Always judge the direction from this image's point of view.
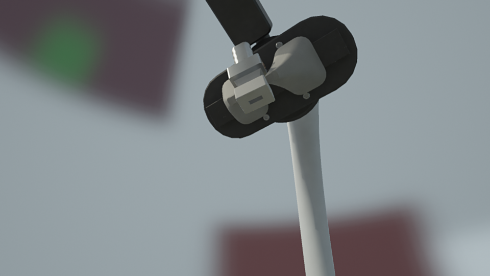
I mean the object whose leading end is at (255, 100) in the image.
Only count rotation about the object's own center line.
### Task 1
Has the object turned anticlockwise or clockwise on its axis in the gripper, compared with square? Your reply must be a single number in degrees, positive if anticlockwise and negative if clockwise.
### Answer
-9

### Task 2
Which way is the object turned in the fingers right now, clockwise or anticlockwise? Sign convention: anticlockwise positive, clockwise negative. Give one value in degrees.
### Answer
-9
